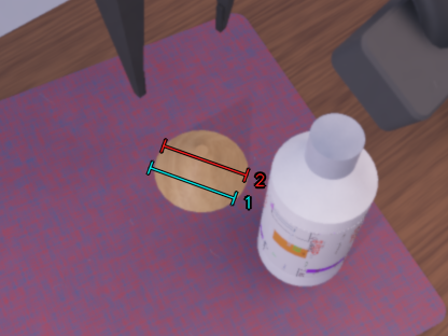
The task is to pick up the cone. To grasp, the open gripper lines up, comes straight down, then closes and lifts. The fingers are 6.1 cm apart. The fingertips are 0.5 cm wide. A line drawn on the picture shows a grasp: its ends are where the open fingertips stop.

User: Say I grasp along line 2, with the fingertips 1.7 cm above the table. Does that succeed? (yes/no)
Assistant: no
